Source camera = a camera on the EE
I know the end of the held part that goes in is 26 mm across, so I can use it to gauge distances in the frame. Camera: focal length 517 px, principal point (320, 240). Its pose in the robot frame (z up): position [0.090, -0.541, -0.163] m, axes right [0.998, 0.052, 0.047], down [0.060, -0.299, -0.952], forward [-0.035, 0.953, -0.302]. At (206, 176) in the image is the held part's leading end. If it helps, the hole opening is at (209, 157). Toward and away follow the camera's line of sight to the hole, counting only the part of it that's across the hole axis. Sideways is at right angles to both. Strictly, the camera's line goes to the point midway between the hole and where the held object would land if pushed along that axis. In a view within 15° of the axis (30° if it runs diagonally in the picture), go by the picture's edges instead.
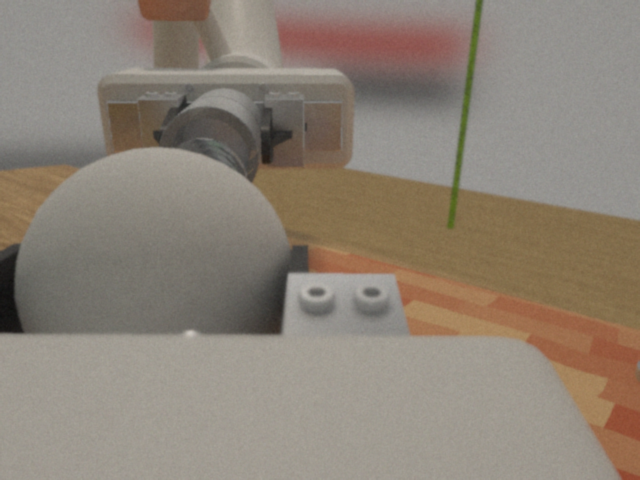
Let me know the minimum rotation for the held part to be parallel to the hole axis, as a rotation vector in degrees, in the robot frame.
[-6, -1, 1]
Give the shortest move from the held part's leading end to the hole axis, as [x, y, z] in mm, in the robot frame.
[-2.3, -0.3, 0.5]
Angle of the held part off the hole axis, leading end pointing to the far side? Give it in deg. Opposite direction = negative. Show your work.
Leading end at (206, 176)
50 mm back along its center line: (173, 258)
If it were straight, that would be at (174, 236)
The difference has a component of 21.1 px to the far side
At about 4.05 px/mm, that's 21.1 / 4.05 = 5.2 mm
Its back end leans asin(5.2 / 50) = 6° that way, so its leading end points to the near side
So: -6
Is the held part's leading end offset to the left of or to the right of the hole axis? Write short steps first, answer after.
Leading end at (206, 176), hole at (209, 157)
Gap along the axis ≈ 23.4 mm
Pushed straight in, it lands at (216, 158)
Its miss has a component of 6.8 px right
Scale that way ≈ 2.92 px/mm
Offset = 6.8 / 2.92 = 2.3 mm
So: Right
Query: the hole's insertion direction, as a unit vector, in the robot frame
[-0.12, 0.99, 0.08]
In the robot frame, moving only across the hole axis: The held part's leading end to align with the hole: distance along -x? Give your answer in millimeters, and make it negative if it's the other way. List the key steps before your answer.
Move right ≈ -2.3 mm, along [0.86, 0.14, -0.49]
Move to the far side ≈ 0.7 mm, along [-0.49, 0.01, -0.87]
x: -2.3 × 0.86 + 0.7 × -0.49 = -2.3 mm
So: 2.3
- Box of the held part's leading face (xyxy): [168, 140, 244, 210]
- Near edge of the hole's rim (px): (227, 124)
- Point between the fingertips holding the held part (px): (171, 263)
